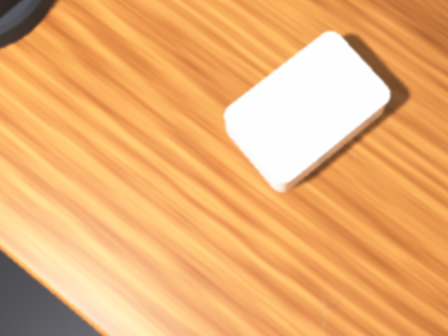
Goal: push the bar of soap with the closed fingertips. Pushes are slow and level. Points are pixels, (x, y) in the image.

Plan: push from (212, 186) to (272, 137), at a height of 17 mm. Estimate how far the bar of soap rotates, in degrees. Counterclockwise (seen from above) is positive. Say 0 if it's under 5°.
0

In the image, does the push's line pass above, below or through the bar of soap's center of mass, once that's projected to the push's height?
Through it

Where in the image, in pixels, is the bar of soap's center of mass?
(306, 111)

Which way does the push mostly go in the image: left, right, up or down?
right
